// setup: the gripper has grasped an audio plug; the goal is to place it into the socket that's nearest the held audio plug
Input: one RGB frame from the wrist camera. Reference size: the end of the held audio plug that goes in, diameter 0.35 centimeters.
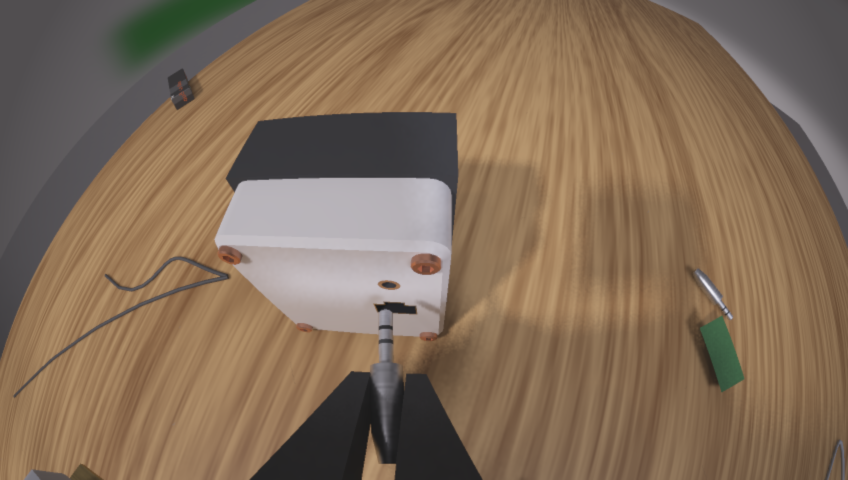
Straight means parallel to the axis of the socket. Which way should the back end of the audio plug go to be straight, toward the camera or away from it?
Away from the camera, by 4.3°.
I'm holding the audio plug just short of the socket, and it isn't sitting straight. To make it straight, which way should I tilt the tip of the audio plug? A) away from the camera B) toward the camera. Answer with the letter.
B
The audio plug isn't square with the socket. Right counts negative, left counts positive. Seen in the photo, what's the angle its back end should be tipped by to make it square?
5.4°
